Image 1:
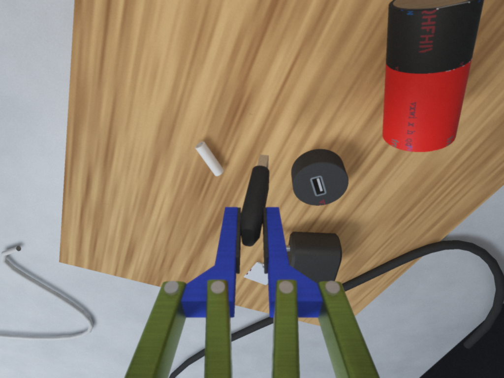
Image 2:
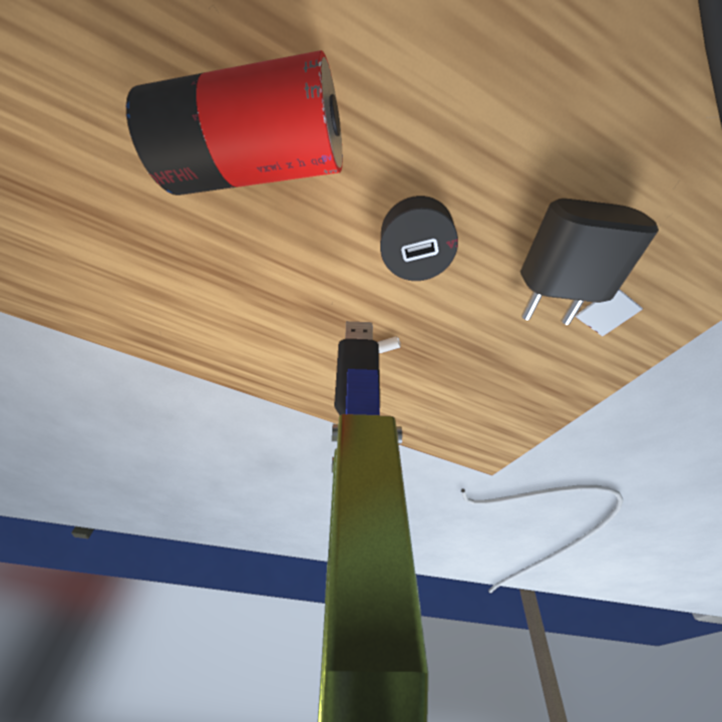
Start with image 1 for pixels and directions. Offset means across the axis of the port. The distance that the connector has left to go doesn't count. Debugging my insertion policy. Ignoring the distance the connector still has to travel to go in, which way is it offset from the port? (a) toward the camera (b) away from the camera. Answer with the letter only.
a
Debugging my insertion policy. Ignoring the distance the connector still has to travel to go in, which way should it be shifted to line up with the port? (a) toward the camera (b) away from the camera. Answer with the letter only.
b
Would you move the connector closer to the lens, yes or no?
No
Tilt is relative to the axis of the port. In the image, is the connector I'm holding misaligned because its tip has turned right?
Yes
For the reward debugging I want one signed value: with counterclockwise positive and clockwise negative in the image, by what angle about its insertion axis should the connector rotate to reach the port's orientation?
20.2°
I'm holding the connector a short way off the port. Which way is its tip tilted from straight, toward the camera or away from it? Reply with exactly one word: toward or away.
toward
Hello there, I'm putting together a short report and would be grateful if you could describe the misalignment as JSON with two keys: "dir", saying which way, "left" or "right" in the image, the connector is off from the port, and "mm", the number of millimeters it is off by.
{"dir": "left", "mm": 27}
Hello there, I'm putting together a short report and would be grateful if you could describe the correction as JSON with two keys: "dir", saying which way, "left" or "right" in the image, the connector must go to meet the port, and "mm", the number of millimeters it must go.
{"dir": "right", "mm": 27}
